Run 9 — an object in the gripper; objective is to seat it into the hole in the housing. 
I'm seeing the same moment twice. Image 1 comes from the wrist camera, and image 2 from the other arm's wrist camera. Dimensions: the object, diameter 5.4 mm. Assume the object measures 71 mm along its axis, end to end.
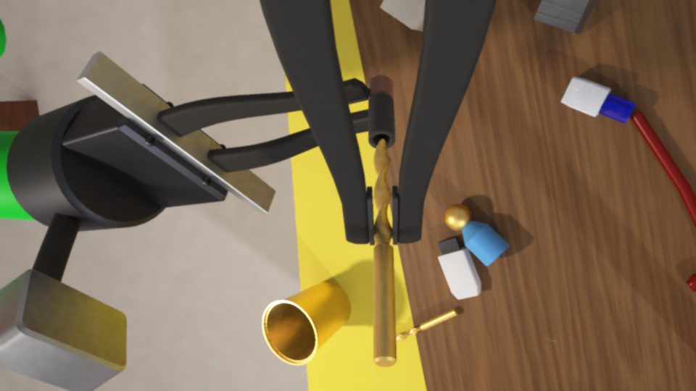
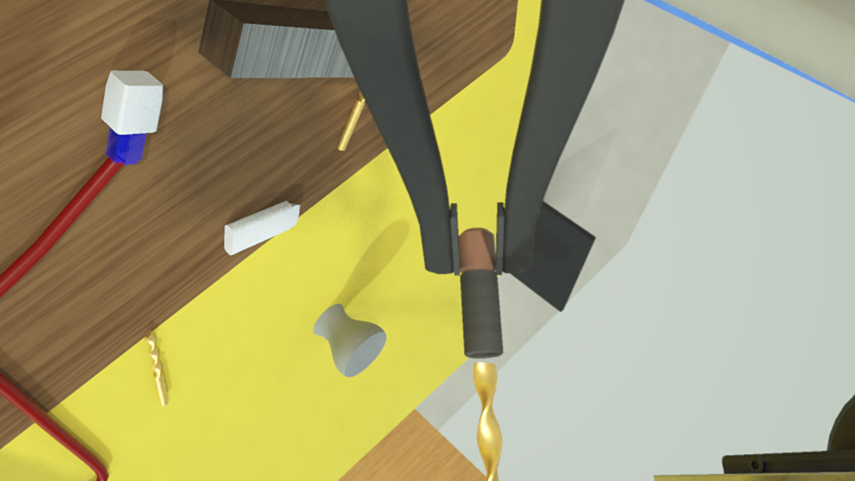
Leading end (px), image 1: (382, 144)
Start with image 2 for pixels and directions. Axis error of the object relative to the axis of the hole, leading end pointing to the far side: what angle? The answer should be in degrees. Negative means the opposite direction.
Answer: 0
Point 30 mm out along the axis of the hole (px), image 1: (383, 215)
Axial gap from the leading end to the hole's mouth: 2 mm
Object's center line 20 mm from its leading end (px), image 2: (491, 459)
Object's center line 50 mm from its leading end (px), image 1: (384, 283)
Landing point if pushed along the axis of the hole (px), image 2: (483, 355)
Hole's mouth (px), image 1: (381, 140)
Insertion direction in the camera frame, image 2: [-0.04, -0.93, 0.36]
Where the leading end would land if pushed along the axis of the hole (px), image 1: (382, 140)
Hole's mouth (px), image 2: (483, 355)
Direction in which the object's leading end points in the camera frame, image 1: [0.03, -0.76, 0.65]
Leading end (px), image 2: (484, 363)
